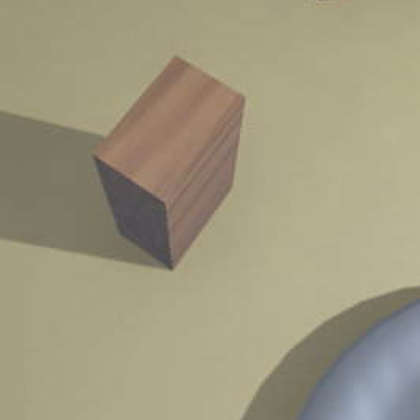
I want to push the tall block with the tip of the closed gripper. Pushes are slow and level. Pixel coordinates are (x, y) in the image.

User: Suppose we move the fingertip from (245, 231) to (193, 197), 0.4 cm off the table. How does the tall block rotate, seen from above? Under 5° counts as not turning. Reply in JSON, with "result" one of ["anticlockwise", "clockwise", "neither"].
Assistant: {"result": "anticlockwise"}
